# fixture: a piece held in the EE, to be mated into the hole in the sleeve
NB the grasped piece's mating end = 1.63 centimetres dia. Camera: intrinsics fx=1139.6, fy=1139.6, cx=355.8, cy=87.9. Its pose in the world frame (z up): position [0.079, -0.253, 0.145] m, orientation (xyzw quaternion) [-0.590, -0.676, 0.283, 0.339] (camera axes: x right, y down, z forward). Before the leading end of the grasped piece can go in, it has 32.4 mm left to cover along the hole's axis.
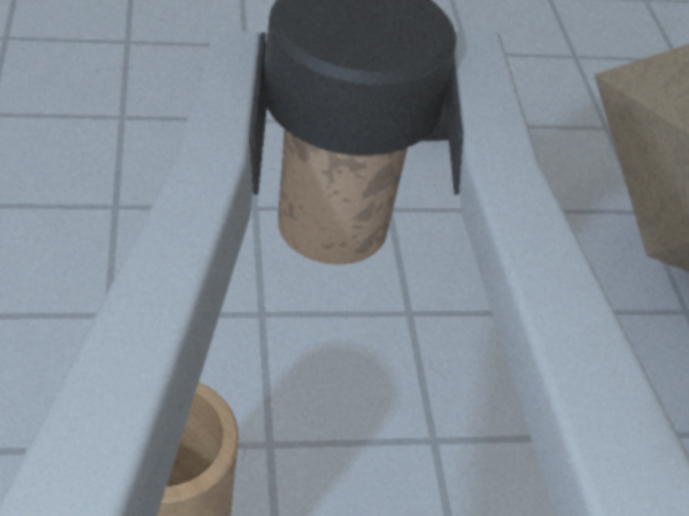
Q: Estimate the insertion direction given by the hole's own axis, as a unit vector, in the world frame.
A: [0.00, 0.00, -1.00]

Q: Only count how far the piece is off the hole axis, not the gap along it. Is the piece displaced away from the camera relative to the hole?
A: Yes

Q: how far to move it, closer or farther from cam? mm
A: closer, 13 mm

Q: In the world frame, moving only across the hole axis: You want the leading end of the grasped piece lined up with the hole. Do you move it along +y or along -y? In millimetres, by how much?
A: 20 mm -y

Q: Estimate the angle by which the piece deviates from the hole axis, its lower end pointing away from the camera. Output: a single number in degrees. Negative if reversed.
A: 0

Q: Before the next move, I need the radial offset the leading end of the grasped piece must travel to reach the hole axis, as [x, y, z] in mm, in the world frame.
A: [14.8, -19.7, 0.0]

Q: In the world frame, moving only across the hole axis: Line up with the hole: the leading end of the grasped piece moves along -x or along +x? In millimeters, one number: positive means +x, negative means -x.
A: 15

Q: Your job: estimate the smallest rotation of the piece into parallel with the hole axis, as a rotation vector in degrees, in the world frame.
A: [0, 0, 0]

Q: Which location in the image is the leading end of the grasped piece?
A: (332, 223)

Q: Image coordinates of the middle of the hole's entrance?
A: (164, 434)

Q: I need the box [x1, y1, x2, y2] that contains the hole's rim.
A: [104, 386, 223, 487]

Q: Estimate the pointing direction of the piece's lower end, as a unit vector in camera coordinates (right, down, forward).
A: [-0.12, 0.79, 0.61]

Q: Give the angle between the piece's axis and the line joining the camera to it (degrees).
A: 46

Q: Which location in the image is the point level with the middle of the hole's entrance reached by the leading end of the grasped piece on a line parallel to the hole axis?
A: (309, 371)

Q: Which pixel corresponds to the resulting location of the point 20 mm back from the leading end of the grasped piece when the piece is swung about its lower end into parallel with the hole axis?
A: (350, 112)

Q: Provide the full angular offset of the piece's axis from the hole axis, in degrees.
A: 0
